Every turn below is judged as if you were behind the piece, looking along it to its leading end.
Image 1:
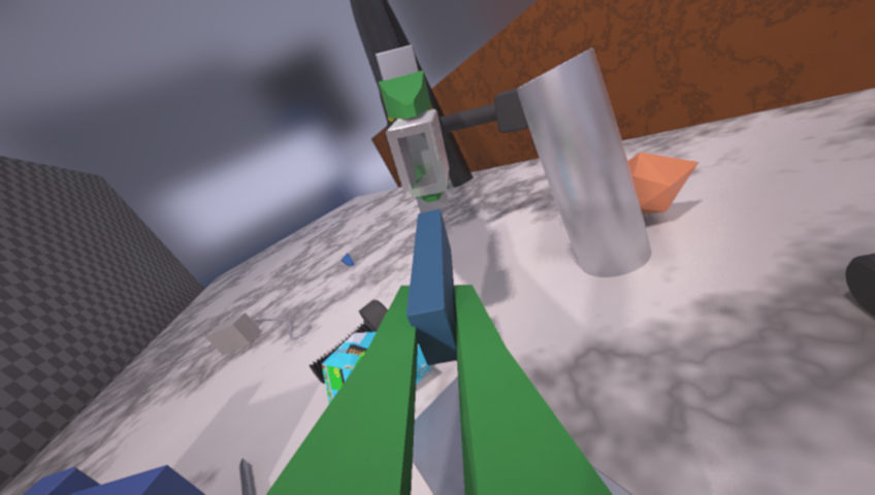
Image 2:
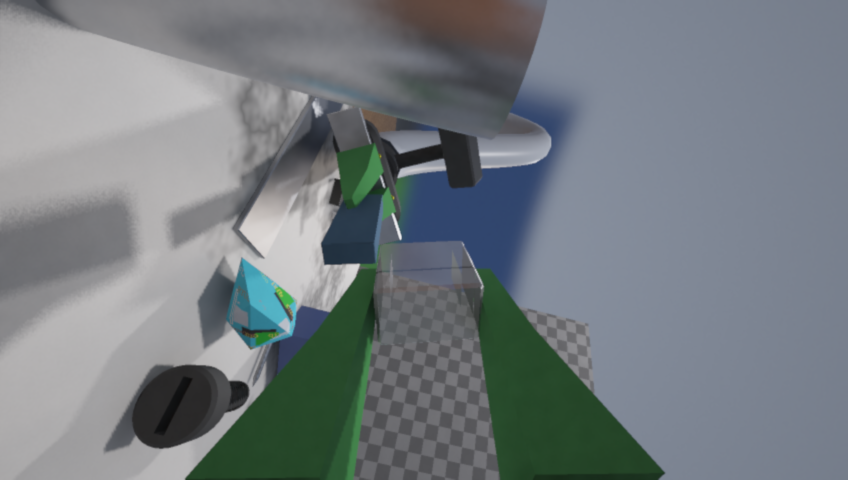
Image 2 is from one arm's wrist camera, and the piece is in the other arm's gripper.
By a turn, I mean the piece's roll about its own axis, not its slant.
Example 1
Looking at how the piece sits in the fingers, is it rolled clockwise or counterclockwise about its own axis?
counterclockwise
